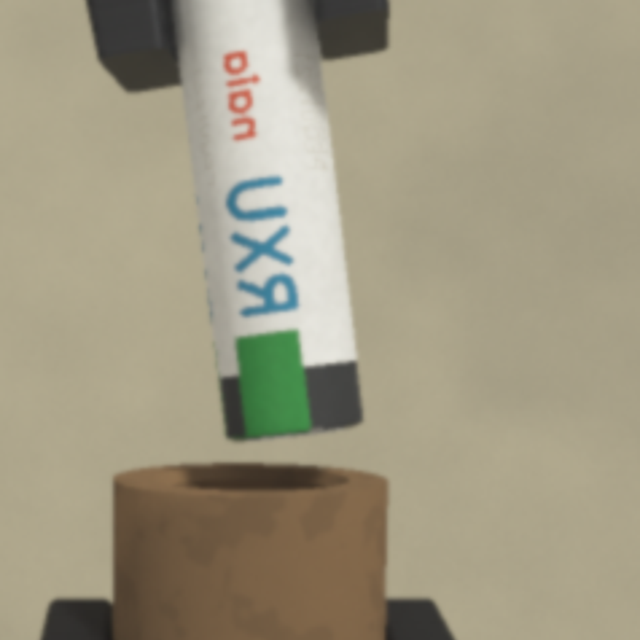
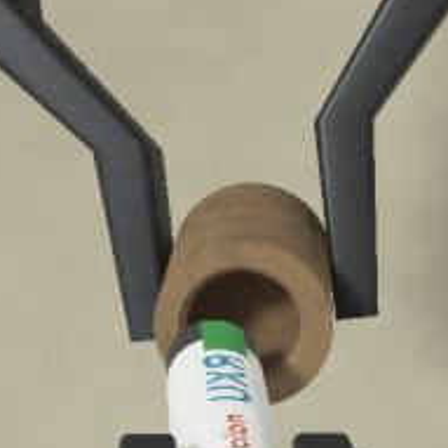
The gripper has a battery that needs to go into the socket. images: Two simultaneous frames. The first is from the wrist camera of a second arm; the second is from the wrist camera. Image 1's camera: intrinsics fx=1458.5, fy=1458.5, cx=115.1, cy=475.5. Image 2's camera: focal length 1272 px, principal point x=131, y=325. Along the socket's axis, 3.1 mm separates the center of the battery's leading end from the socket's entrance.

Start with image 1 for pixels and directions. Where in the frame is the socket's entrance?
x=249, y=478
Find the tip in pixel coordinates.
x=294, y=433
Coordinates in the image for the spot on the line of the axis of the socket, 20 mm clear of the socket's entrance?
x=252, y=205
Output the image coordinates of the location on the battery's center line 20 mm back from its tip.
x=262, y=170
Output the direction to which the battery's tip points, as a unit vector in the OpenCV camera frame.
[0.13, 0.99, 0.05]
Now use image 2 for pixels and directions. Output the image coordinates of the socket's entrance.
x=242, y=327
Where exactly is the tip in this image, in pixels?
x=212, y=361
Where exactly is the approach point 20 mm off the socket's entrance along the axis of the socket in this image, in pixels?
x=232, y=404
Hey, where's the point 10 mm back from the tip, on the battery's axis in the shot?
x=218, y=404
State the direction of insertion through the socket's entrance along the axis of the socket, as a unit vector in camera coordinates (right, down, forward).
[0.13, -0.38, 0.92]
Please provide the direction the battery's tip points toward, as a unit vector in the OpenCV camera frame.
[-0.01, -0.42, 0.91]
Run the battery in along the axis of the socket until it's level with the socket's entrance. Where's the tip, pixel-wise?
x=214, y=350
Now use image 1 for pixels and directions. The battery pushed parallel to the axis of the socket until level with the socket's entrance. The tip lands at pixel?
x=294, y=474
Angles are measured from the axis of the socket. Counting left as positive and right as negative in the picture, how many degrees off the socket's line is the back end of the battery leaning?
7.7°
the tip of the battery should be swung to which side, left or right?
left
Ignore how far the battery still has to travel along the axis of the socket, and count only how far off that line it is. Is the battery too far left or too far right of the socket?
right
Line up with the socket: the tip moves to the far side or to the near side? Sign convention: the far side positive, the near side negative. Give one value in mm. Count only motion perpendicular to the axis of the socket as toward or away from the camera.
-2.8
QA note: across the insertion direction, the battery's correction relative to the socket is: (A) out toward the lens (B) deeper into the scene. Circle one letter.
A
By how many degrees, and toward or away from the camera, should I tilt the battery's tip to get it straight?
3.1 degrees, away from the camera.
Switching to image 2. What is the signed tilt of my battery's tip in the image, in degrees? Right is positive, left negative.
-8.1°
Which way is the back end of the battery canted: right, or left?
It's canted right.
